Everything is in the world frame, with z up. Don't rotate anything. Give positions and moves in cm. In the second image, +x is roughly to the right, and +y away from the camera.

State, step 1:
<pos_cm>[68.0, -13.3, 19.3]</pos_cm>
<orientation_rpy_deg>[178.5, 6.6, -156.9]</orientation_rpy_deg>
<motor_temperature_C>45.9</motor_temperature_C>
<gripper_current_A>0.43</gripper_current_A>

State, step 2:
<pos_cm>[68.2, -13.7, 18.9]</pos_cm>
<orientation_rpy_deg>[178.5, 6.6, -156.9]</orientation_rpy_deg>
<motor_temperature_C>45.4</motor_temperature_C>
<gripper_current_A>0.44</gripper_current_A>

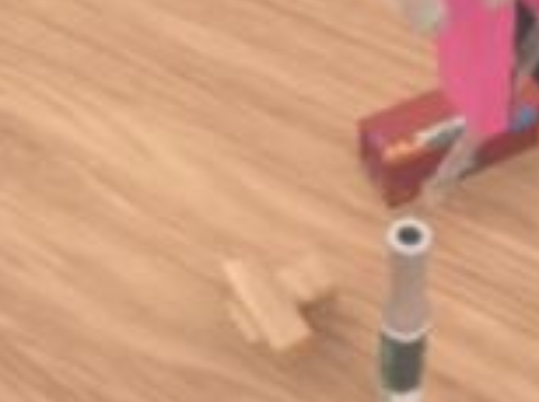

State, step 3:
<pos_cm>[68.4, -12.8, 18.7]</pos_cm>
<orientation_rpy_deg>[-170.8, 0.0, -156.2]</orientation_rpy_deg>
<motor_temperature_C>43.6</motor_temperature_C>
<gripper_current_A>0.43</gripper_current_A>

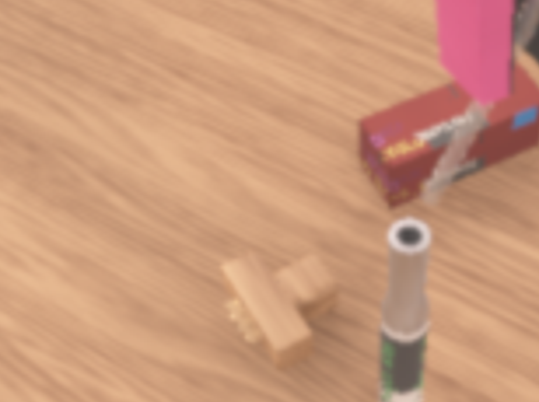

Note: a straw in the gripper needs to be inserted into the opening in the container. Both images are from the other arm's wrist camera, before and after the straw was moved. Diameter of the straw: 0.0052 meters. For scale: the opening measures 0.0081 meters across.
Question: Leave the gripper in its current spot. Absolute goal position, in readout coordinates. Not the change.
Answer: [68.4, -12.8, 18.7]

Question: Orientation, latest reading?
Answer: [-170.8, 0.0, -156.2]
